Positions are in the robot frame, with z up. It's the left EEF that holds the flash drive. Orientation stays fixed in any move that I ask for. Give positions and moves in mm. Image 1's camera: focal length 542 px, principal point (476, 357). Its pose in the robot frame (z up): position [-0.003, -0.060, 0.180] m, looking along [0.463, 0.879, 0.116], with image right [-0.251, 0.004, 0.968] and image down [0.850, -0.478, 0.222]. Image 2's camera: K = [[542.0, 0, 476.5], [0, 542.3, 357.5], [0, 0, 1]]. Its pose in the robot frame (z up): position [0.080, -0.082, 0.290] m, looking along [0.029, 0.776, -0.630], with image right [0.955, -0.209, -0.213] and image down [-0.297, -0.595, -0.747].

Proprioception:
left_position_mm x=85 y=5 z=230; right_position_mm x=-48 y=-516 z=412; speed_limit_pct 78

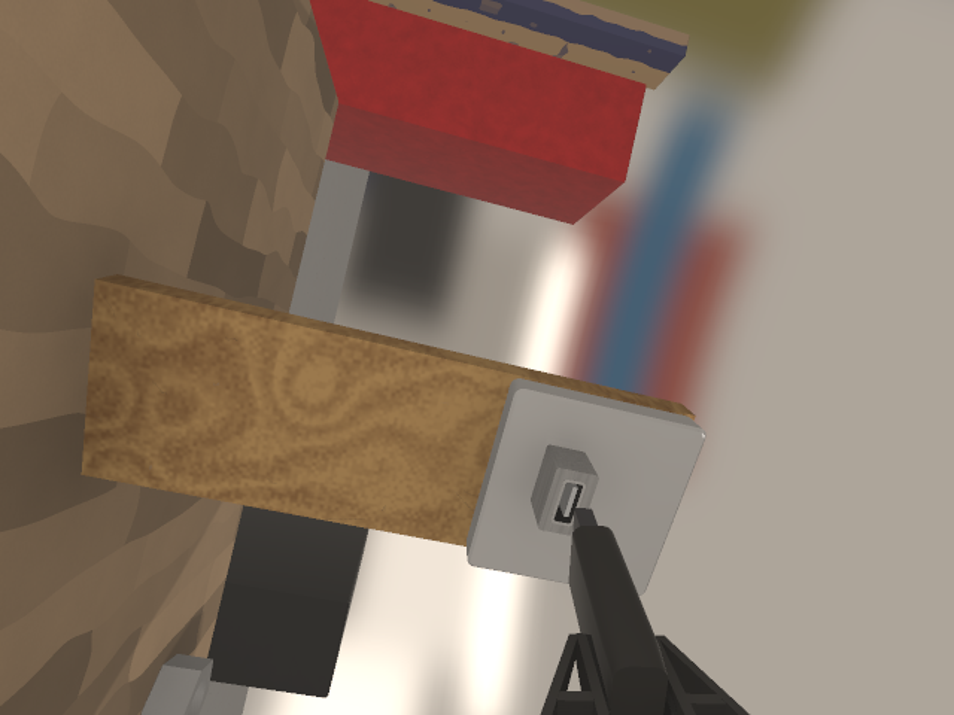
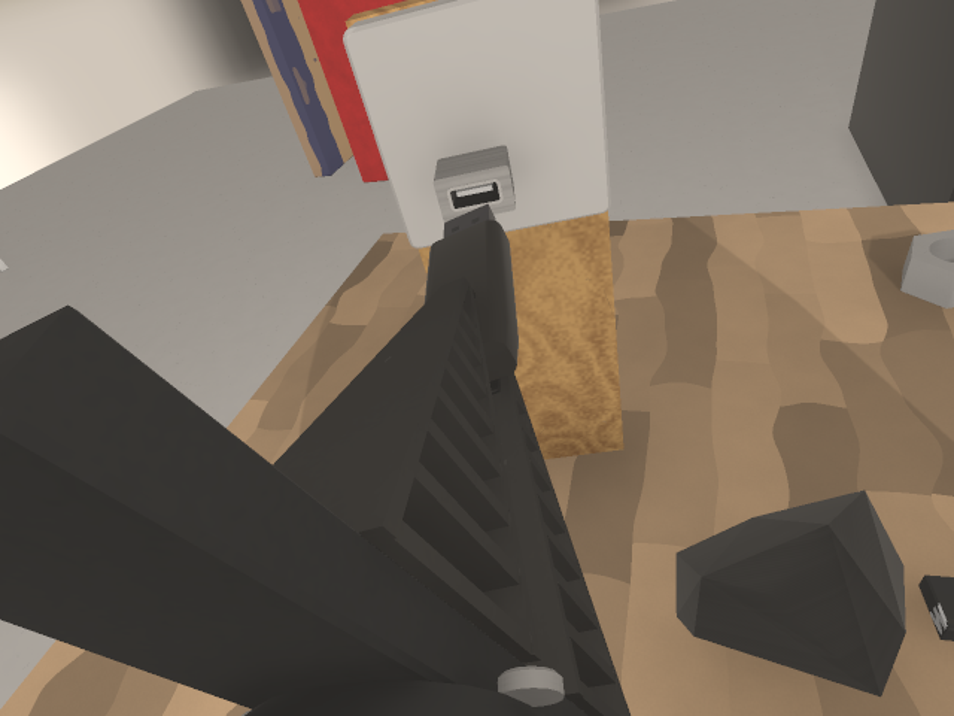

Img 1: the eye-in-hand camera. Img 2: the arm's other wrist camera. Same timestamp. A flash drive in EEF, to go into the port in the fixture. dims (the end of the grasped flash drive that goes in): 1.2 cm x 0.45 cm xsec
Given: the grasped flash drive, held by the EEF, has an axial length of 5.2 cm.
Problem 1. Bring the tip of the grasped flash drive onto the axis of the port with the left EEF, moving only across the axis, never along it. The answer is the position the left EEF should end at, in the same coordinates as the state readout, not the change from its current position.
x=86 y=5 z=230
